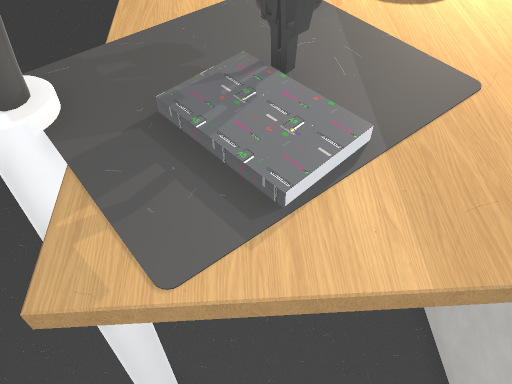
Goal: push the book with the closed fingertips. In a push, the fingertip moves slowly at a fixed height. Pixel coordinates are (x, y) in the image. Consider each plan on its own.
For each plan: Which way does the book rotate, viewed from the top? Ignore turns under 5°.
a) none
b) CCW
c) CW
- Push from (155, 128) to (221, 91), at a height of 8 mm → c
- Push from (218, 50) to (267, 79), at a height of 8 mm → c
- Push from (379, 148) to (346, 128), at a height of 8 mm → b
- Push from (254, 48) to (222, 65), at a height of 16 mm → b
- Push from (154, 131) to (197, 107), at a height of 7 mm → c
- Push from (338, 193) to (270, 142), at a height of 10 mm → c
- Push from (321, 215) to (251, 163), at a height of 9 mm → c
